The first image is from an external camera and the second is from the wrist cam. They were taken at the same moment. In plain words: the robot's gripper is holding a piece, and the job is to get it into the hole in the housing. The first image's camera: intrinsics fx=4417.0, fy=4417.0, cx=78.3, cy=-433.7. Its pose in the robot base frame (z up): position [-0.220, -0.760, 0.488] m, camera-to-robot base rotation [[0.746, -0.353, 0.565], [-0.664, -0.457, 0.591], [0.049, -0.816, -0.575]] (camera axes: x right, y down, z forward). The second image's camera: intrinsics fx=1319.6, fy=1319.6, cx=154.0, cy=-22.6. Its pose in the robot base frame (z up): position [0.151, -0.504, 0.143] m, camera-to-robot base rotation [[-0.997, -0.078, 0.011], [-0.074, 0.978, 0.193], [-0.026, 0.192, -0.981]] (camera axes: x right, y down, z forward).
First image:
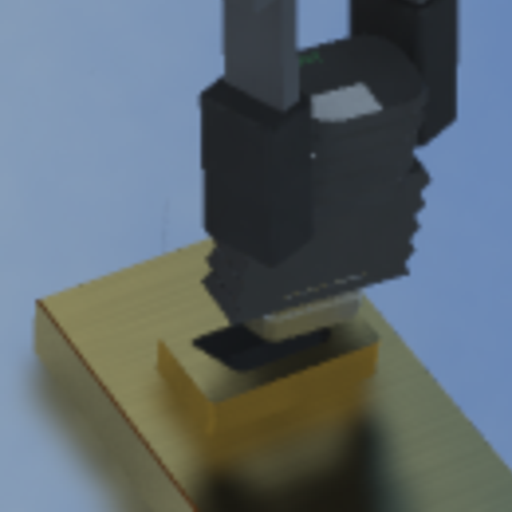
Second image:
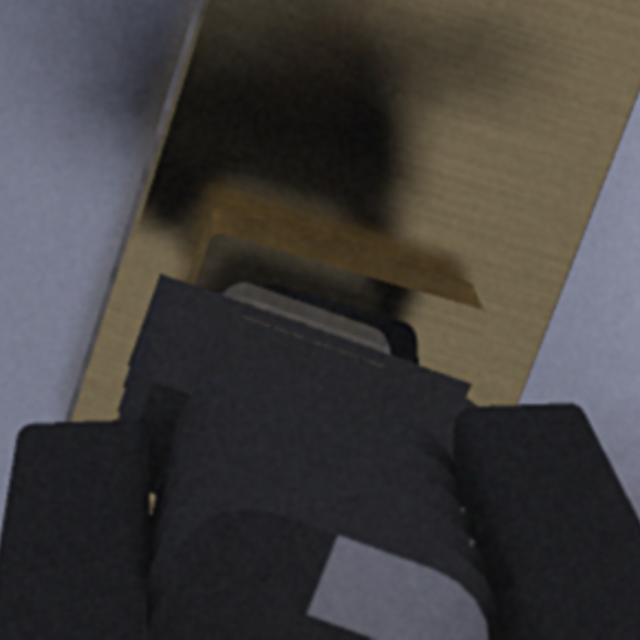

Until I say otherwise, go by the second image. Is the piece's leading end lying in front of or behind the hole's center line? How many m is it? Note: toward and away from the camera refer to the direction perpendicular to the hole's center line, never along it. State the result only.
0.003 m in front

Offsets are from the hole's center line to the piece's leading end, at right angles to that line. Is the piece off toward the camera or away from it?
toward

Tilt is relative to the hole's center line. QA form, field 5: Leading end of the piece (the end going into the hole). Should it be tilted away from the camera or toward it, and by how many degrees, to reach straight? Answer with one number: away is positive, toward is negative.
-4°

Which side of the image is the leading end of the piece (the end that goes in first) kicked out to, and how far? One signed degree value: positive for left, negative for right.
-2°

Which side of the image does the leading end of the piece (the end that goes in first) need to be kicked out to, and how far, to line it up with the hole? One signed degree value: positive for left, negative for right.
2°

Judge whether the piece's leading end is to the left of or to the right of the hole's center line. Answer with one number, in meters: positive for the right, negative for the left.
-0.003

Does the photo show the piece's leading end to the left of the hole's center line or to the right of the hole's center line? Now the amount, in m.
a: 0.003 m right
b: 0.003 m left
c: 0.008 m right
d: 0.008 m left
b

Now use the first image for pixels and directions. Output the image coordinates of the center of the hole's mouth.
(269, 336)

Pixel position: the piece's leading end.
(298, 311)

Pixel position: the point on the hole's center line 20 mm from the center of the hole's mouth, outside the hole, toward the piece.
(279, 238)

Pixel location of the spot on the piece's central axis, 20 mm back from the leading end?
(319, 212)

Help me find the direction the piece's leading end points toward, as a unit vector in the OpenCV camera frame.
[-0.12, 0.81, 0.57]

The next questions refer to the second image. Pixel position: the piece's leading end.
(296, 343)

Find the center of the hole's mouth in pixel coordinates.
(327, 344)

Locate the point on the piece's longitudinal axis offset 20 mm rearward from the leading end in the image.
(302, 442)

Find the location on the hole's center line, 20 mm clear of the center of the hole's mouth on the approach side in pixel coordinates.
(350, 450)

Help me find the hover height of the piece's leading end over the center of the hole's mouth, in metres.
0.004

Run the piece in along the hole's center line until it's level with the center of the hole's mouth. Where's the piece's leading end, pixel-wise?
(292, 323)

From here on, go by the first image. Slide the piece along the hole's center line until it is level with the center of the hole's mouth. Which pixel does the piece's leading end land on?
(296, 332)

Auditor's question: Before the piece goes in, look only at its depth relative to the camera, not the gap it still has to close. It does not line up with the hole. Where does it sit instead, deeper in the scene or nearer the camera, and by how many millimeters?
Deeper in the scene, 1 mm

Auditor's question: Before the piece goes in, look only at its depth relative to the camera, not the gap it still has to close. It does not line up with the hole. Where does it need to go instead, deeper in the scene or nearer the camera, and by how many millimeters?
Nearer the camera, 1 mm
